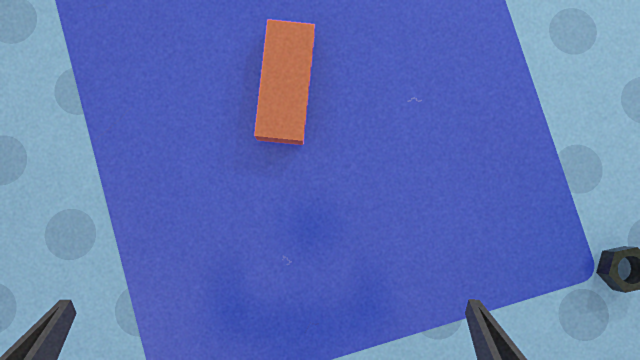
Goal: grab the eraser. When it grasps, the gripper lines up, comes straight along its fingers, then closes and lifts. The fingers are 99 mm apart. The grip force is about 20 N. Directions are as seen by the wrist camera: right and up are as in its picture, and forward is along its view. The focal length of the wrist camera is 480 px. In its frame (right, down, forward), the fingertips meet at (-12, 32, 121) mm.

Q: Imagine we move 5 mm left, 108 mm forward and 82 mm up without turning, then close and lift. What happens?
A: It's held firmly, and lifts cleanly.

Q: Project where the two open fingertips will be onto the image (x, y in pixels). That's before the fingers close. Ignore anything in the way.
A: (180, 74) and (387, 75)

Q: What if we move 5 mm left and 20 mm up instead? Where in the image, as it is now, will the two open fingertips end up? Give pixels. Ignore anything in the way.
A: (55, 227) and (448, 228)

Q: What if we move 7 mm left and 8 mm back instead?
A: (24, 315) and (445, 314)
